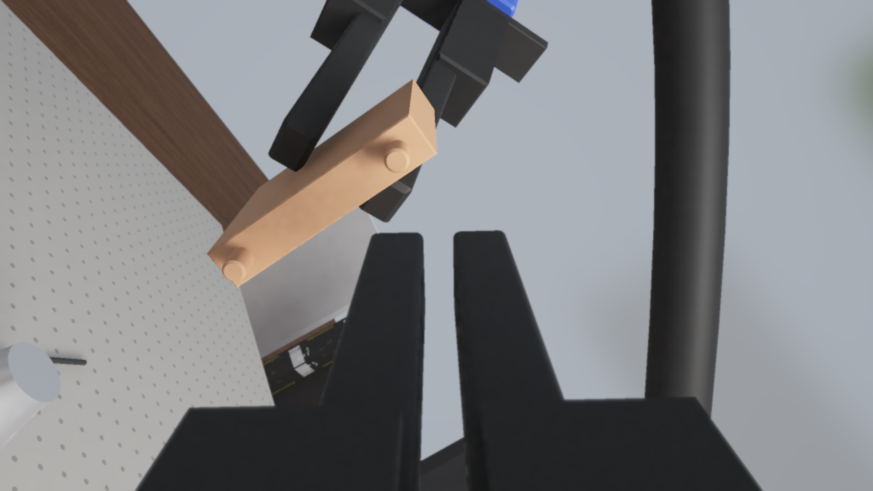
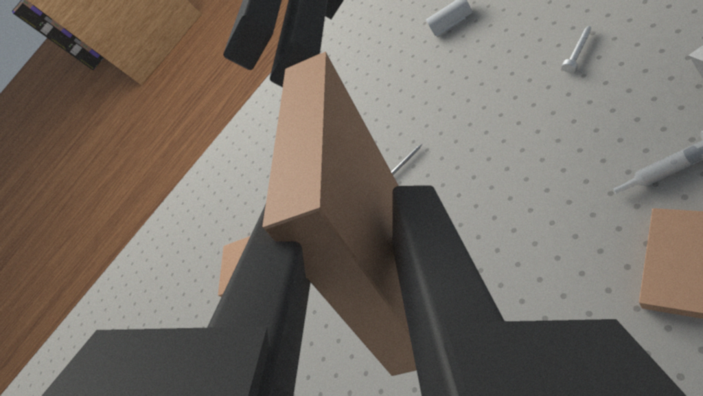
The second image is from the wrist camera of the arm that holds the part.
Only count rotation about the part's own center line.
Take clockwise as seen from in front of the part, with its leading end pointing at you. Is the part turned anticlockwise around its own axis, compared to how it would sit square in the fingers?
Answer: No
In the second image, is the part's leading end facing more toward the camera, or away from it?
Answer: Away
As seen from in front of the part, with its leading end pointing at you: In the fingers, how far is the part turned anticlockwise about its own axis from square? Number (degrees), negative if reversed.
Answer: -24
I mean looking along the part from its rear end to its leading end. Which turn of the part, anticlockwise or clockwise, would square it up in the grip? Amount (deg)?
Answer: 24 degrees clockwise
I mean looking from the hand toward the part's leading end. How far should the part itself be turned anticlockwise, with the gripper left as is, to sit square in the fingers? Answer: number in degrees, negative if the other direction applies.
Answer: -24
